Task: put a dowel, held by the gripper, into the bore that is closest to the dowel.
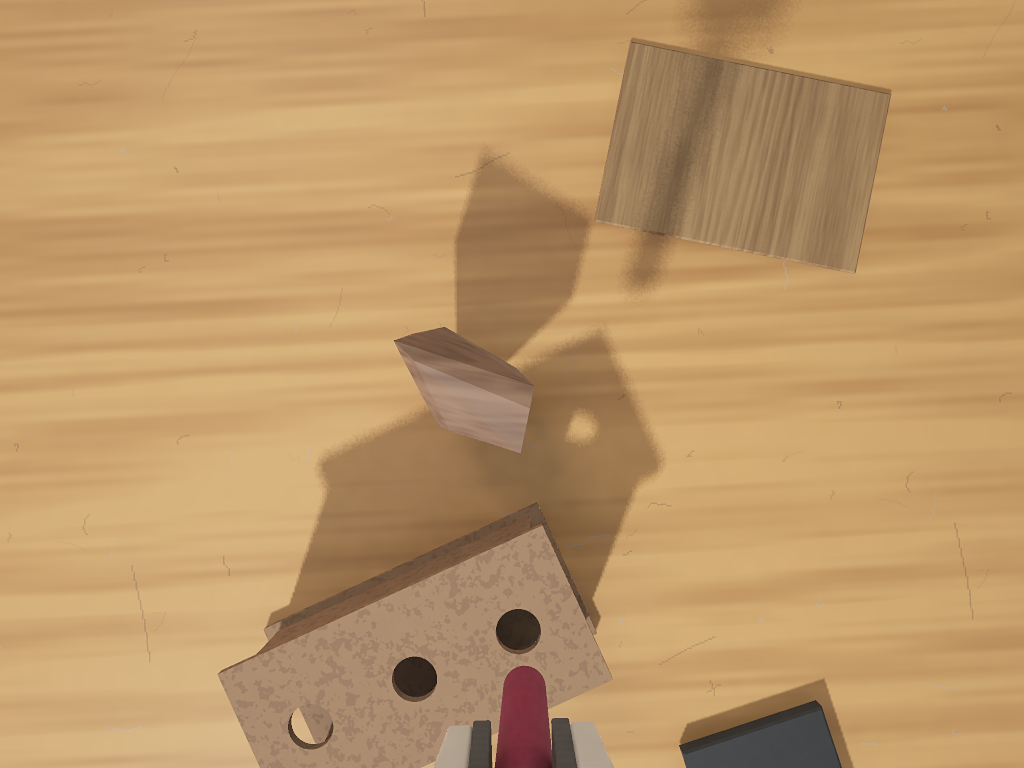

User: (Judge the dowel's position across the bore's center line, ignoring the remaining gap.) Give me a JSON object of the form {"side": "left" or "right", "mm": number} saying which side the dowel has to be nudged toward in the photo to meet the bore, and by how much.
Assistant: {"side": "left", "mm": 0.8}

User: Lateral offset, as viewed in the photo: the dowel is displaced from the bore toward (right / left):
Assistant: Right

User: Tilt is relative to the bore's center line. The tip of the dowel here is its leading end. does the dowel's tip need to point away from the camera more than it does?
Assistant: no

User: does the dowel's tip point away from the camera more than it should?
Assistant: yes

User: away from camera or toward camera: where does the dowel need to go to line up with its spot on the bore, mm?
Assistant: toward camera, 1.6 mm

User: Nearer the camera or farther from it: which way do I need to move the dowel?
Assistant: Nearer the camera.
